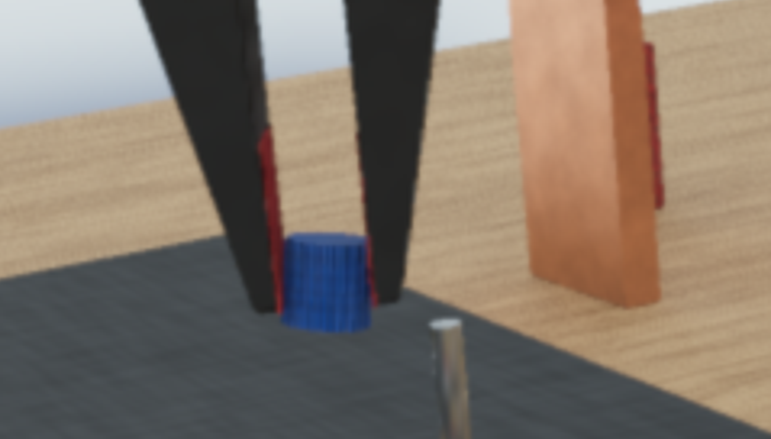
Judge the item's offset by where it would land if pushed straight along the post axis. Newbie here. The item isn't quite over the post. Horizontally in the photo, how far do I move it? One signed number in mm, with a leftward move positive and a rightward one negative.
-24 mm

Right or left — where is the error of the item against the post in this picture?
Left

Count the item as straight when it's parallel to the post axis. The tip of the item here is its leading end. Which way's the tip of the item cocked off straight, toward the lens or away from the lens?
Toward

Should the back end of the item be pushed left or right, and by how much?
Left, 9°
